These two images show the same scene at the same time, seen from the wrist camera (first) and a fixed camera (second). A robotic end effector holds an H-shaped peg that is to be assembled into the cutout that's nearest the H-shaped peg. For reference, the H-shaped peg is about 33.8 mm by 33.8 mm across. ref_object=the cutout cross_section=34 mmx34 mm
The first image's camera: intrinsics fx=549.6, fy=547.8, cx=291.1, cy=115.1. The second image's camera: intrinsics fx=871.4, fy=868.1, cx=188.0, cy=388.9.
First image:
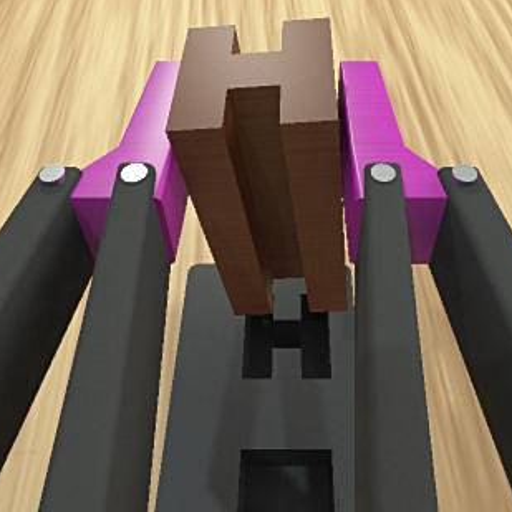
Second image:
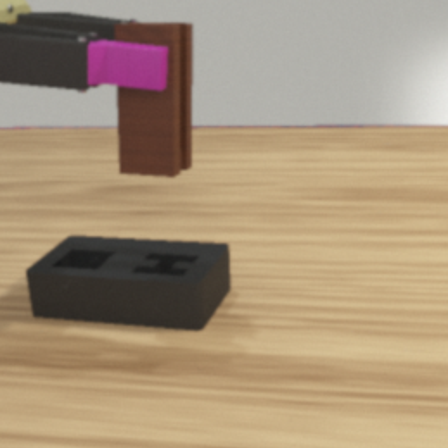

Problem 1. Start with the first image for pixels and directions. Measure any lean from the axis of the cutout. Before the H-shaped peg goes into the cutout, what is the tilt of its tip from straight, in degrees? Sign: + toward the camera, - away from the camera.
+2°

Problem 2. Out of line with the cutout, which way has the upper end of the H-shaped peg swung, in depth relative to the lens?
Away from the lens

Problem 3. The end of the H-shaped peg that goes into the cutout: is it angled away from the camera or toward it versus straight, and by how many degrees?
Toward the camera, 2°

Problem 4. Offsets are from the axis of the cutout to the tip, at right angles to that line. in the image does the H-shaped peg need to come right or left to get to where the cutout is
left

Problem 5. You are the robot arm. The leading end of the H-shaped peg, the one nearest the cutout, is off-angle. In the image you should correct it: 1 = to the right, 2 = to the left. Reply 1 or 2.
2
